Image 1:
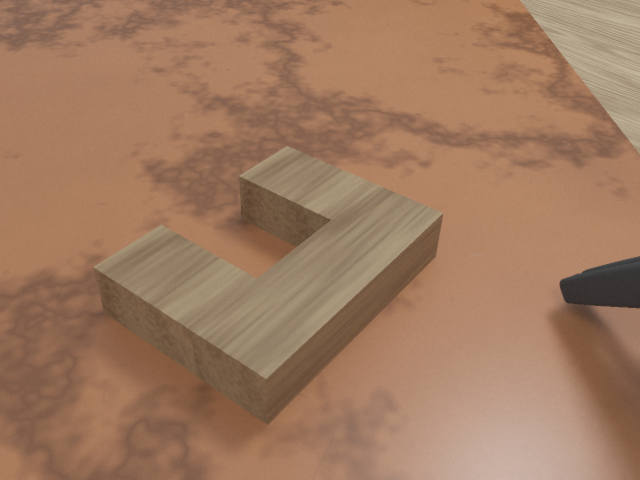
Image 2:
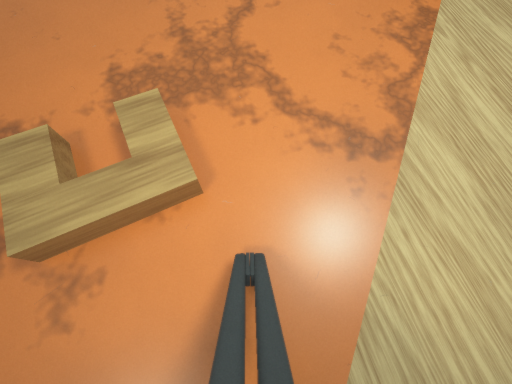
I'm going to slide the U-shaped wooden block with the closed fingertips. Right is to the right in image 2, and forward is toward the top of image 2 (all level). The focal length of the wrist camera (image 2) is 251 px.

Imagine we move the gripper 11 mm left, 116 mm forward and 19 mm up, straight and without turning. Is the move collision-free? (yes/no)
yes
